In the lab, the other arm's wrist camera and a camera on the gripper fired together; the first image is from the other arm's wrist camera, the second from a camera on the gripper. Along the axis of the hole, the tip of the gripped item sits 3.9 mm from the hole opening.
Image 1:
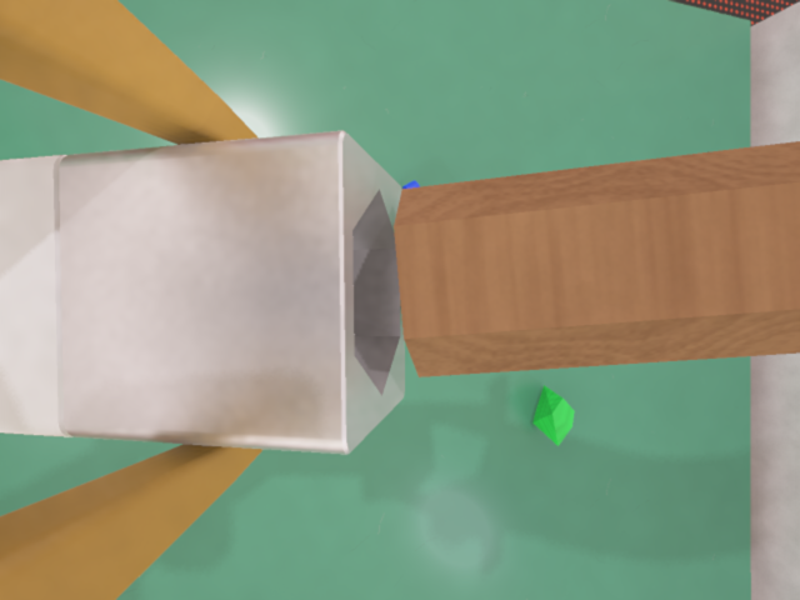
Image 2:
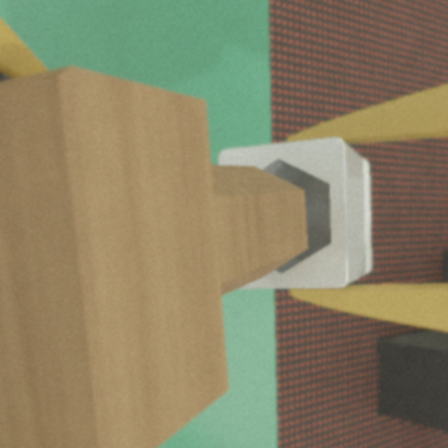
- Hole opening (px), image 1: [380, 292]
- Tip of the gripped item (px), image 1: [410, 283]
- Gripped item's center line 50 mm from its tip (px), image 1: [727, 254]
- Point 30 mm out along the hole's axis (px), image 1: [575, 290]
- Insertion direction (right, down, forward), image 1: [-0.98, 0.01, 0.22]
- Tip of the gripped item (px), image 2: [259, 222]
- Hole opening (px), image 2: [280, 216]
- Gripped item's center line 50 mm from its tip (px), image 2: [177, 239]
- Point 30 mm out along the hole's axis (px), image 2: [249, 214]
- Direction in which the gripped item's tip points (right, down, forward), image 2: [0.45, -0.16, 0.88]
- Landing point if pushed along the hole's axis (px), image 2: [262, 222]
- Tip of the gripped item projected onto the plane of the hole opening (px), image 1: [388, 283]

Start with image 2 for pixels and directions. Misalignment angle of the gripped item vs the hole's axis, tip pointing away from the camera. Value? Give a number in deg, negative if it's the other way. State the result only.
-4

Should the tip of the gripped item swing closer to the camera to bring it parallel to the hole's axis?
No

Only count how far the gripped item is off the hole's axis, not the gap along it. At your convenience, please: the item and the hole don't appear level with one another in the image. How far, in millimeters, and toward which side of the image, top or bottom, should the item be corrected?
Toward the top, 2.1 mm

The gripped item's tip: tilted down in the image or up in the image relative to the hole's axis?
Up

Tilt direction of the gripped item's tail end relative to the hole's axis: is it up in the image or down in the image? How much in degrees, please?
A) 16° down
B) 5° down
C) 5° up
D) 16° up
B

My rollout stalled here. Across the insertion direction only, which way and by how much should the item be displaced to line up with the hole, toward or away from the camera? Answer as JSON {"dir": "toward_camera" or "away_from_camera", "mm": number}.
{"dir": "toward_camera", "mm": 5.1}
